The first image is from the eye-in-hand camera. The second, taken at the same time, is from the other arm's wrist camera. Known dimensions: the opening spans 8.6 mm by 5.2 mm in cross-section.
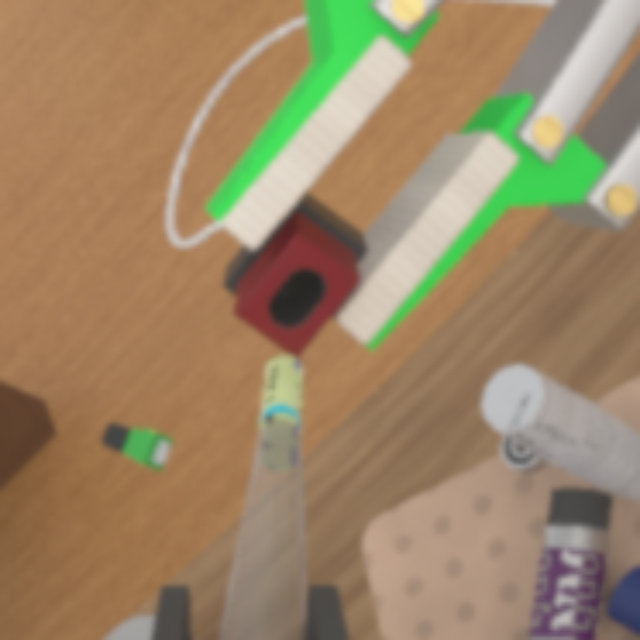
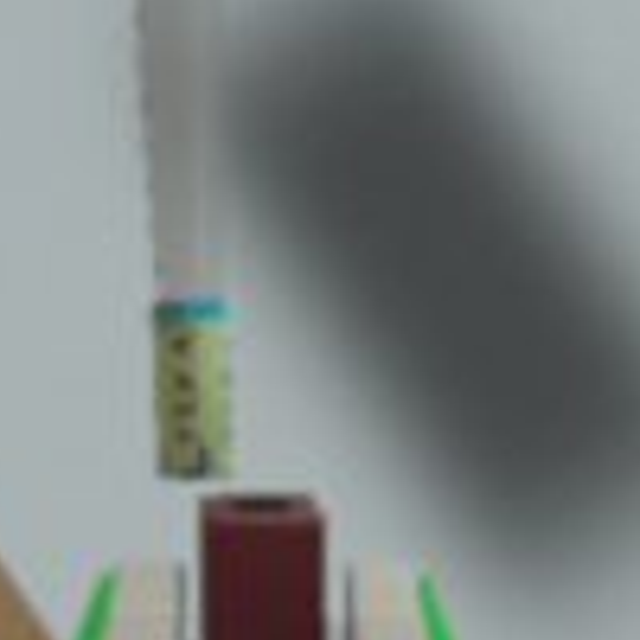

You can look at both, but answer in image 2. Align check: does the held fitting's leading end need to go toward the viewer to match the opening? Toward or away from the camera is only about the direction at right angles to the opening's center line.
Yes
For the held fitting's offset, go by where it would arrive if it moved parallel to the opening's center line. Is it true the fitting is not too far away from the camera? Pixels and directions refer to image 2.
No
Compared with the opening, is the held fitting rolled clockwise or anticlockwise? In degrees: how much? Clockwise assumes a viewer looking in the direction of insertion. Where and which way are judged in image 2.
Anticlockwise, 37 degrees
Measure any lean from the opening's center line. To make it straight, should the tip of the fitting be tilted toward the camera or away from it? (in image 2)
The tip should be tilted 6° away from the camera.
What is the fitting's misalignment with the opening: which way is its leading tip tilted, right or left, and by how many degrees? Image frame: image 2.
Right, 2 degrees
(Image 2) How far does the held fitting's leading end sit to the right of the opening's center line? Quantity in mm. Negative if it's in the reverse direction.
-6.0
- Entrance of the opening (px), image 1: [297, 298]
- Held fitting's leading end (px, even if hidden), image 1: [284, 382]
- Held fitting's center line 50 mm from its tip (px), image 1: [265, 612]
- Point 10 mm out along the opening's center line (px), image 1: [298, 321]
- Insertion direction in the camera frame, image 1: [0.03, -0.08, 1.00]
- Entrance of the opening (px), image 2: [260, 504]
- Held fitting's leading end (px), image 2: [194, 478]
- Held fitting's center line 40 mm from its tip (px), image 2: [178, 50]
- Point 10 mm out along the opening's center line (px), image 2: [260, 392]
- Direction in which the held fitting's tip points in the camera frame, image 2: [0.04, 1.00, 0.01]
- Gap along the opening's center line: 1.0 mm
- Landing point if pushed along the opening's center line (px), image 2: [194, 489]
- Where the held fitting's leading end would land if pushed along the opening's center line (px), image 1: [284, 379]
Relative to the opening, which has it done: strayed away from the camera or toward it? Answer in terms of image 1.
away
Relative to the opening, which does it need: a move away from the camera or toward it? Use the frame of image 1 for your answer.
toward
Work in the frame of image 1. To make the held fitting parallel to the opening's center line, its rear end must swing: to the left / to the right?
Right
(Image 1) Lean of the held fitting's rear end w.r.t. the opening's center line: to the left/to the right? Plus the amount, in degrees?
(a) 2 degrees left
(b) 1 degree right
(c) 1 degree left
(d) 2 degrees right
a
